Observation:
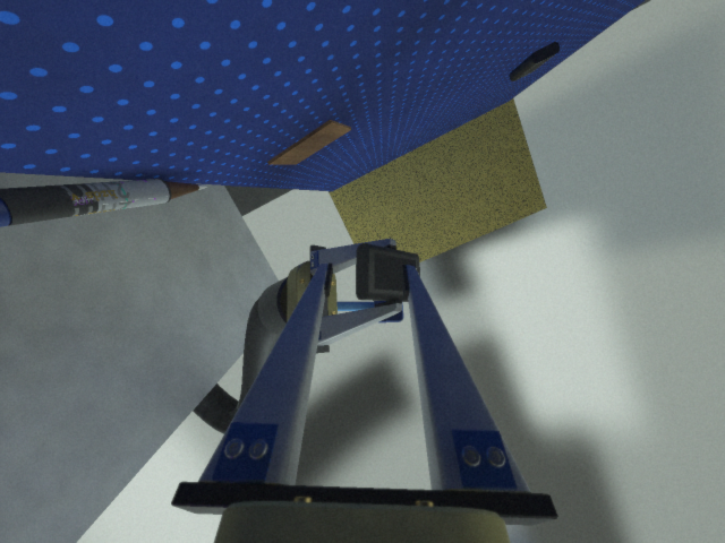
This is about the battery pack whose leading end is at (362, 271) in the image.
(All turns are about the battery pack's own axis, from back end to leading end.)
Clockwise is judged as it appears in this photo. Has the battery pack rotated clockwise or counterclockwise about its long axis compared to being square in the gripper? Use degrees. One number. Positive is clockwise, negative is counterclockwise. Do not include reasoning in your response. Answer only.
6

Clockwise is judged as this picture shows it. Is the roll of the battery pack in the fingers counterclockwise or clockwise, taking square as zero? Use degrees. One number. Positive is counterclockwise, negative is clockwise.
-6

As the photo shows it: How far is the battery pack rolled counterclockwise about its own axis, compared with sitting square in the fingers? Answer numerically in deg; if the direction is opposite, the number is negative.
-6

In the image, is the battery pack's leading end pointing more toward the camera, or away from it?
toward

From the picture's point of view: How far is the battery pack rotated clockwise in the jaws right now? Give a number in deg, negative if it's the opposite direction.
6
